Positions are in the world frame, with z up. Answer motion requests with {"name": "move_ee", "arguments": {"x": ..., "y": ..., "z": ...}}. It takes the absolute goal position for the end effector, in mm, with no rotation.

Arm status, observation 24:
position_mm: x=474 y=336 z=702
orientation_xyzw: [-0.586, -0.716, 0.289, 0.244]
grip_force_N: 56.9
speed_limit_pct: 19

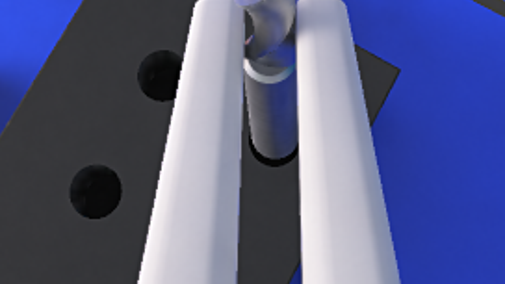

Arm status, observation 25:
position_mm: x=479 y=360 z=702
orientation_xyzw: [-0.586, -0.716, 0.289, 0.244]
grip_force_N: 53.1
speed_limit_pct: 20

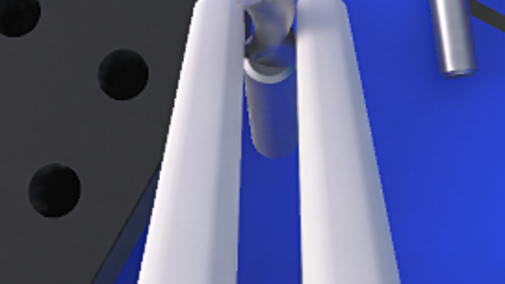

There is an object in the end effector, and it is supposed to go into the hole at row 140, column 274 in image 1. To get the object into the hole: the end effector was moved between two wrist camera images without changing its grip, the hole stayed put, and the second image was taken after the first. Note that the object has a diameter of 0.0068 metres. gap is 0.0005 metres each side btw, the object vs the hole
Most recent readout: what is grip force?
53.1 N

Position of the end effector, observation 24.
x=474 y=336 z=702
